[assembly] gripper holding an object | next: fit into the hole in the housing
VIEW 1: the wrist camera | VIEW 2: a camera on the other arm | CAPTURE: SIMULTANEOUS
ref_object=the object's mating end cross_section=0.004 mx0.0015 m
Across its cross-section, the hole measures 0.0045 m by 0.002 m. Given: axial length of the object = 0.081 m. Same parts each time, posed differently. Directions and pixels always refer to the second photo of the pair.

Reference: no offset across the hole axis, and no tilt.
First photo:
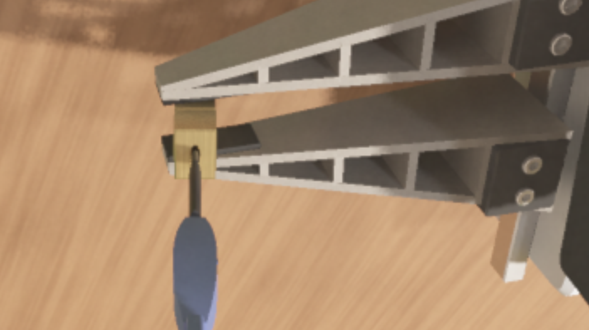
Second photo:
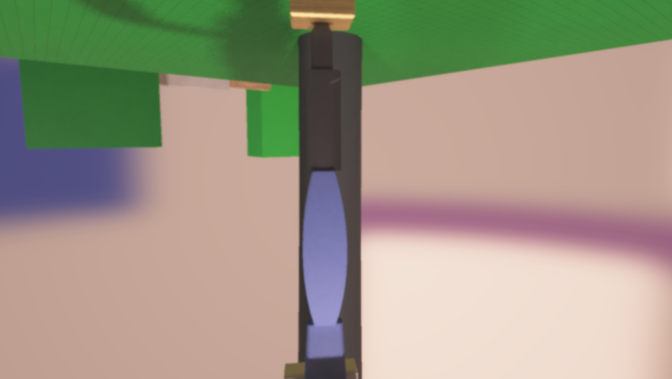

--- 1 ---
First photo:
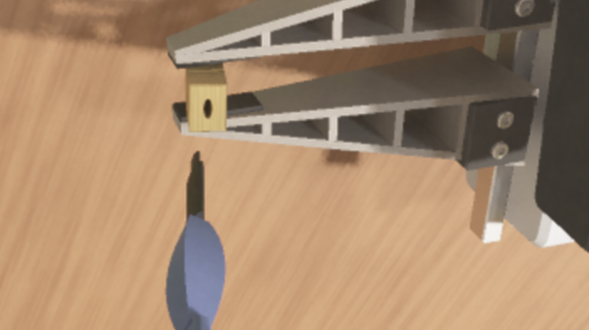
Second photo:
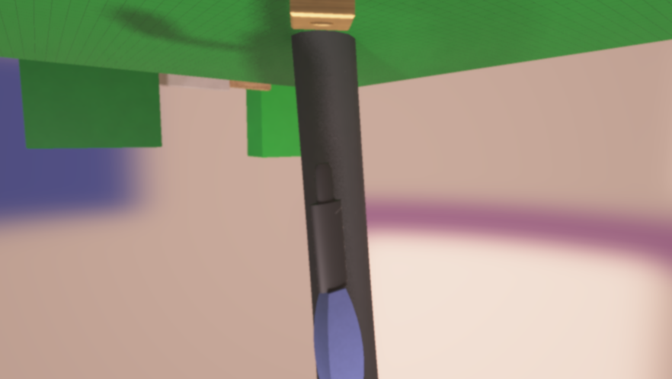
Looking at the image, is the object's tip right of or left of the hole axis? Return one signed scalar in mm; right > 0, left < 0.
0

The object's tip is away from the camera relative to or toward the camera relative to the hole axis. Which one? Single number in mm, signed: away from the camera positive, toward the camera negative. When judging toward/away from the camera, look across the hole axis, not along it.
4

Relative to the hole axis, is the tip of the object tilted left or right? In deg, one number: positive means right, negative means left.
-4

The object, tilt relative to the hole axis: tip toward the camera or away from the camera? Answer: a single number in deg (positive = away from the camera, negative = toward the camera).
-3

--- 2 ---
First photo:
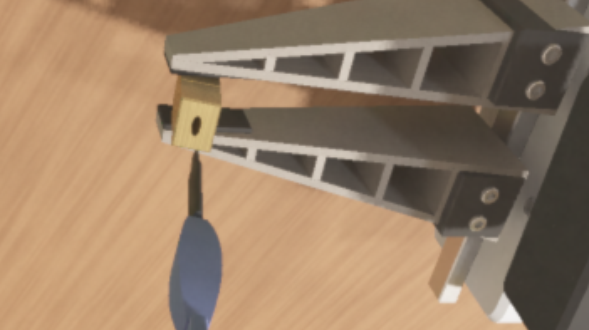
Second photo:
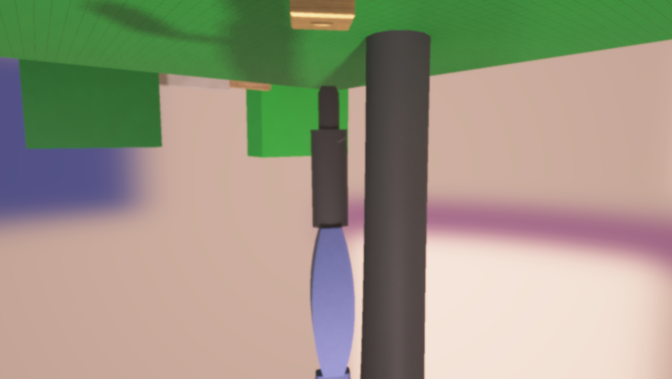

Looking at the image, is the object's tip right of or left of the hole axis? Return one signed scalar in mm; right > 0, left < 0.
1

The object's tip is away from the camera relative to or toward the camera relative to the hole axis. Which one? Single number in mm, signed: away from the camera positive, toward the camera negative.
0

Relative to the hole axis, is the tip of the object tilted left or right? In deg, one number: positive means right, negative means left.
0

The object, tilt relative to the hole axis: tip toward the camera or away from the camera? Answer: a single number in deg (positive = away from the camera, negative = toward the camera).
0

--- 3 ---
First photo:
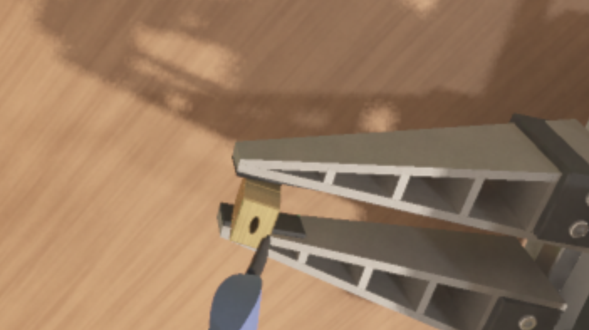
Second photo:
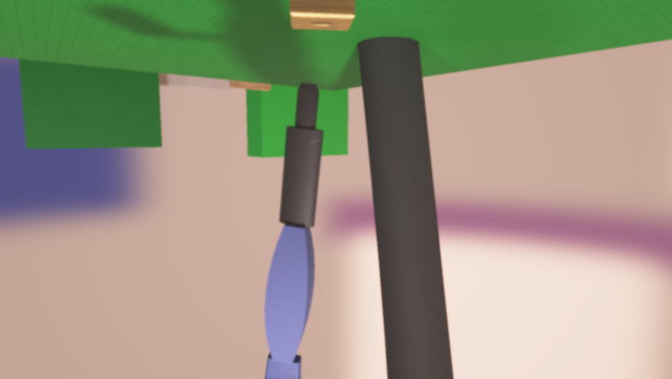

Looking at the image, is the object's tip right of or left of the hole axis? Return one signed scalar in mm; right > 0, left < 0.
-2

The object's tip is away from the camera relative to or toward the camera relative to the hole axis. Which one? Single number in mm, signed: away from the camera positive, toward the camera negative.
-3

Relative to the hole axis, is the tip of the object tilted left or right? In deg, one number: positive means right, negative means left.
6

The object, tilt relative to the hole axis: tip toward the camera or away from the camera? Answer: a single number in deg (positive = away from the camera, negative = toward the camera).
-8
